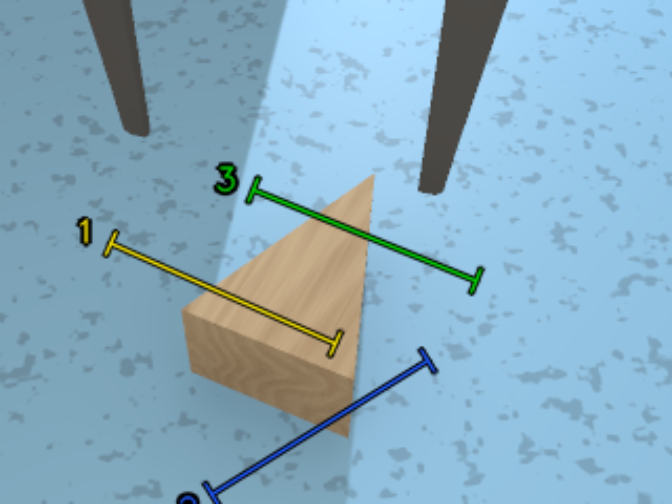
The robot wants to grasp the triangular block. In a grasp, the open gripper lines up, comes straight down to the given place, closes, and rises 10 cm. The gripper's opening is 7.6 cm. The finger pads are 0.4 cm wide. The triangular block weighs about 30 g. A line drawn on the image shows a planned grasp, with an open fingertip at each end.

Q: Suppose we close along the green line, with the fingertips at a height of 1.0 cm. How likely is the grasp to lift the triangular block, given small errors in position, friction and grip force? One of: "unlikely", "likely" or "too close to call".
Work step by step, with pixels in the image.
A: Open fingertips: (253, 189) and (476, 280)
Way in: clear.
The fingers overlap it by 1.9 cm from their tips.
Width at the pads: 0.5 cm
Once gripped, the pads press on it about 20° from head-on.
Weight: about 30 g
Center of mass: (304, 315), 3.9 cm horizontally from the middle of where it's gripped
The pads can hold that.
Answer: likely
